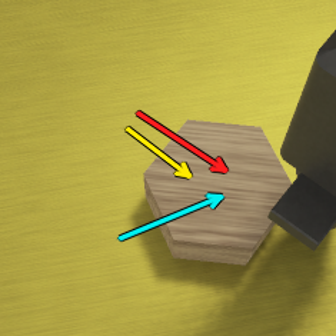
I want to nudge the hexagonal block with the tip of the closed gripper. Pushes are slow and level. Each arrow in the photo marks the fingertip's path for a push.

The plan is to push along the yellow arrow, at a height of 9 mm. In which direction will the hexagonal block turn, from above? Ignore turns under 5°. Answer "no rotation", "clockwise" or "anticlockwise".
no rotation

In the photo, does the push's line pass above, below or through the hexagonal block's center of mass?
Through it

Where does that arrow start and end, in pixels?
From (127, 129) to (189, 175)
